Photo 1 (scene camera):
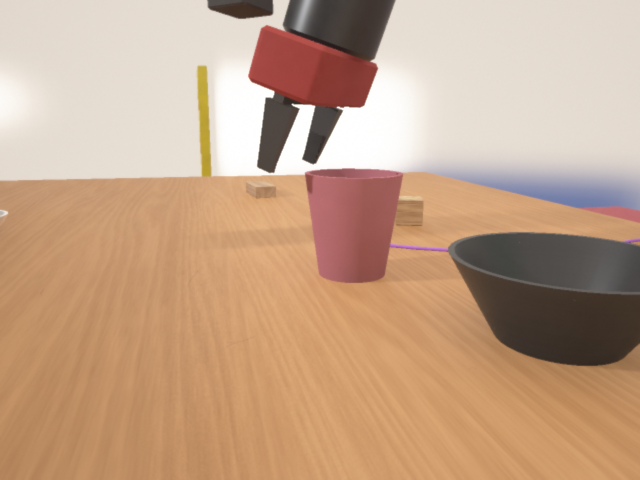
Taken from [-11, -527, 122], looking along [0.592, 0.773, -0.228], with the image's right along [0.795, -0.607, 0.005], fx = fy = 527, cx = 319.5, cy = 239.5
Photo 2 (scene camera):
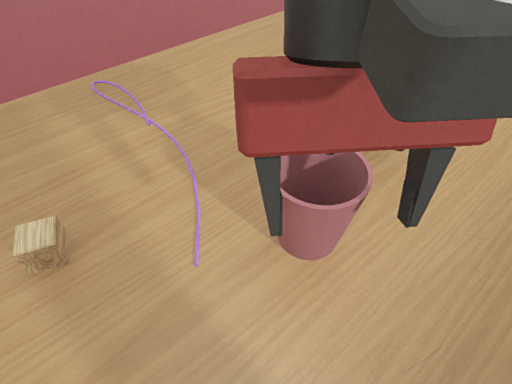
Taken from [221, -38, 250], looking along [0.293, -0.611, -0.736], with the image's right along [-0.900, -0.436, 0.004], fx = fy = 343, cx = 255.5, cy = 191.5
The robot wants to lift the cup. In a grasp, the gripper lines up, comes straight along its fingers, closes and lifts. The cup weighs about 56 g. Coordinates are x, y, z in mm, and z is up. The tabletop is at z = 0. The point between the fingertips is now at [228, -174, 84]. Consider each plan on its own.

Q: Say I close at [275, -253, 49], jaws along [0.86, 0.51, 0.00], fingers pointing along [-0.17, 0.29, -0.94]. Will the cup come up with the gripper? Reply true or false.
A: false

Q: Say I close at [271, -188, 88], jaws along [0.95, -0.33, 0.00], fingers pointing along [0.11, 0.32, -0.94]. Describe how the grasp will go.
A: The fingers miss it, and close on air.

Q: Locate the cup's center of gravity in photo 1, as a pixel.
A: [352, 227]
